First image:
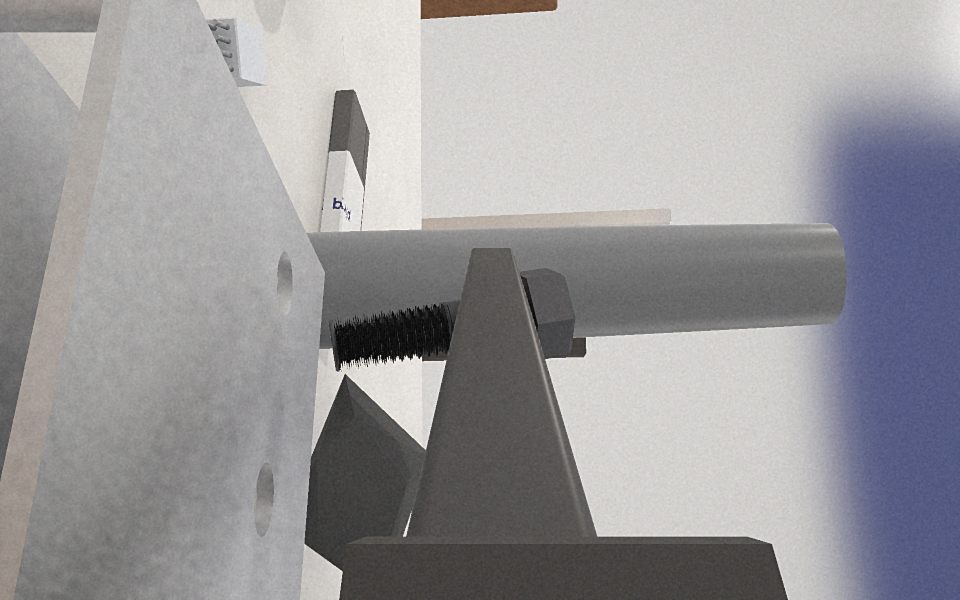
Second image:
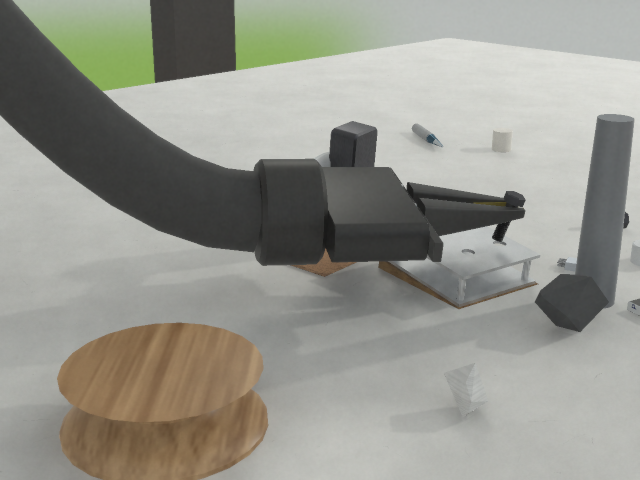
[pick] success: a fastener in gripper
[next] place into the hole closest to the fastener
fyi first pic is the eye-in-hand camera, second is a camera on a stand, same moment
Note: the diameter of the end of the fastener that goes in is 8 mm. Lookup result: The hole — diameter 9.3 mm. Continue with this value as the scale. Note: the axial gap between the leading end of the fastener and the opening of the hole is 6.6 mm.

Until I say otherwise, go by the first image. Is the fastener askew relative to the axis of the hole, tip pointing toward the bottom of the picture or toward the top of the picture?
down
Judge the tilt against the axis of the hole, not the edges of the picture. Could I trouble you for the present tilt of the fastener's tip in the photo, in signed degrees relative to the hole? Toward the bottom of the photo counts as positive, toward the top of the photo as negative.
+9°
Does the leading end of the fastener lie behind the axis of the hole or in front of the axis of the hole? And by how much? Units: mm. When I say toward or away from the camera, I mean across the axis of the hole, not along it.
behind, 1.1 mm
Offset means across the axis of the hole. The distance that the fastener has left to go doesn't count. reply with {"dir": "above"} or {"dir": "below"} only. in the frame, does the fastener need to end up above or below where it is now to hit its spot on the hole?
{"dir": "above"}
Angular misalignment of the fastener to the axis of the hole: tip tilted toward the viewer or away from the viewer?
toward
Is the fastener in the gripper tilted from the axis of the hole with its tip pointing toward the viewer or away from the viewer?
toward
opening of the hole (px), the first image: (285, 284)
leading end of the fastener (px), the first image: (332, 345)
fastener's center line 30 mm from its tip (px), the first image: (531, 314)
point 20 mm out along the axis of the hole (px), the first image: (424, 284)
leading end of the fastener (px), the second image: (496, 239)
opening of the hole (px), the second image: (499, 243)
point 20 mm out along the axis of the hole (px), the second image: (503, 217)
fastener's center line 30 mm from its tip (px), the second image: (513, 200)
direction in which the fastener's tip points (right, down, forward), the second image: [-0.30, 0.87, 0.40]
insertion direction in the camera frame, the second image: [-0.06, 0.90, 0.42]
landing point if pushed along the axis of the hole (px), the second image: (495, 247)
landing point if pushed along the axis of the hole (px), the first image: (286, 345)
